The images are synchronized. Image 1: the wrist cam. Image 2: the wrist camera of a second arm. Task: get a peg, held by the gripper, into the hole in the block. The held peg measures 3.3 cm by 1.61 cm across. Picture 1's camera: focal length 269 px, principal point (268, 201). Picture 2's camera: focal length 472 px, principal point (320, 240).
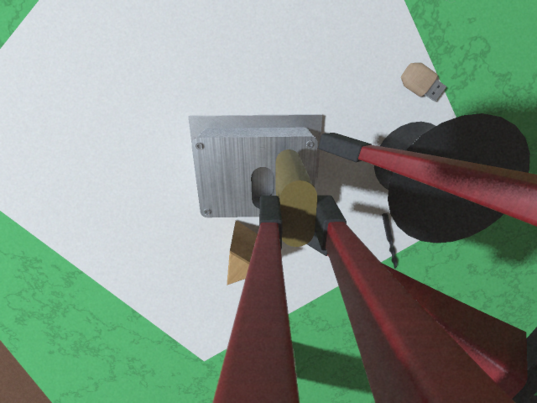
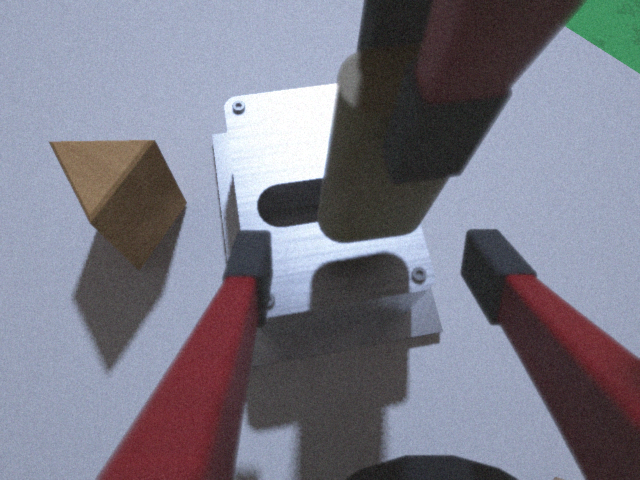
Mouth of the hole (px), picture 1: (262, 188)
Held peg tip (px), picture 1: (287, 174)
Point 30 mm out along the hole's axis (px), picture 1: (262, 206)
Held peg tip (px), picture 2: (370, 215)
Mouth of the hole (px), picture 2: (305, 201)
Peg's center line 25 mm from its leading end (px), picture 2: (386, 174)
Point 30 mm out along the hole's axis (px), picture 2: (305, 156)
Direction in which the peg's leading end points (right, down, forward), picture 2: [-0.07, 0.38, 0.92]
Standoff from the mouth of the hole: 18 mm
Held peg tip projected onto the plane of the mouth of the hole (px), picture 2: (363, 237)
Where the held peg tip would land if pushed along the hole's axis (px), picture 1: (285, 166)
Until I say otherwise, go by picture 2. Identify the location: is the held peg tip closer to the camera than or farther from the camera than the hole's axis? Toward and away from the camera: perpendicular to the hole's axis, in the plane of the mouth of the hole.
Closer
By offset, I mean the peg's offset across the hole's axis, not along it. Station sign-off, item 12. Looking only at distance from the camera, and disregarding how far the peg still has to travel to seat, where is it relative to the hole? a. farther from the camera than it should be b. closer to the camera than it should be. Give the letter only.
b
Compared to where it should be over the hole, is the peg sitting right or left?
right
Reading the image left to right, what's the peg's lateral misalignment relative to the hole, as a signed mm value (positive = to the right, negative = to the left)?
+22 mm
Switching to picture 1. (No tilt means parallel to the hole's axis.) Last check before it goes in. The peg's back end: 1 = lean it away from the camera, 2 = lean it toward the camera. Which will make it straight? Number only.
1
